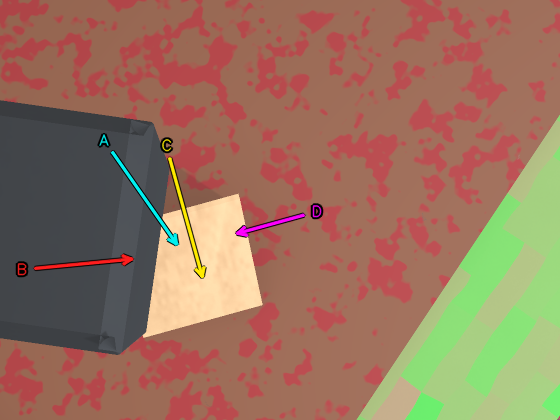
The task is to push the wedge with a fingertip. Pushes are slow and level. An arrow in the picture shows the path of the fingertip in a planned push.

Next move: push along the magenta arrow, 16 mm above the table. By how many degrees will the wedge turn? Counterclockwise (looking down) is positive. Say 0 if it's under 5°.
0
